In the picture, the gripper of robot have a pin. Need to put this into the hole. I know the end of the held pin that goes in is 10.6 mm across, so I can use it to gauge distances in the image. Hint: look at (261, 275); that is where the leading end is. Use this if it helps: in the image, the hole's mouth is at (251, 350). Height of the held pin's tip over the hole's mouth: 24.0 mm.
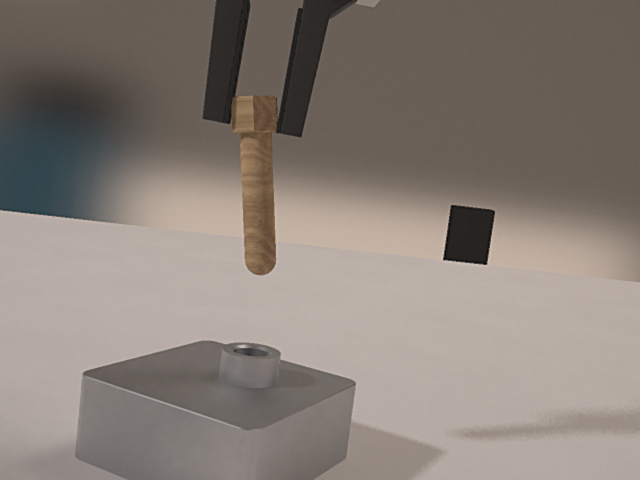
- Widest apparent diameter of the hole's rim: 36 px
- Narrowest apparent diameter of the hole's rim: 10 px
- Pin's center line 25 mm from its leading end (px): (258, 201)
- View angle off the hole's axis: 75°
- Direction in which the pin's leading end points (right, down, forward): [0.03, 0.99, 0.12]
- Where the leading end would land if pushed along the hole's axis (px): (253, 343)
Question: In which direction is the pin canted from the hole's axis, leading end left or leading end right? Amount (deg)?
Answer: 9° right
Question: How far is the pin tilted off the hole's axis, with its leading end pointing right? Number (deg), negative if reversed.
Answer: 9
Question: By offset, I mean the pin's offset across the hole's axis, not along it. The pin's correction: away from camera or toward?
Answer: Toward the camera.
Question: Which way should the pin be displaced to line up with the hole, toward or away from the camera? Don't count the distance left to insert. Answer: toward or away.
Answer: toward
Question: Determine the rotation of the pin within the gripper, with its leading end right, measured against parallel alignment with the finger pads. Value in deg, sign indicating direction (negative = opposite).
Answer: 12
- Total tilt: 9°
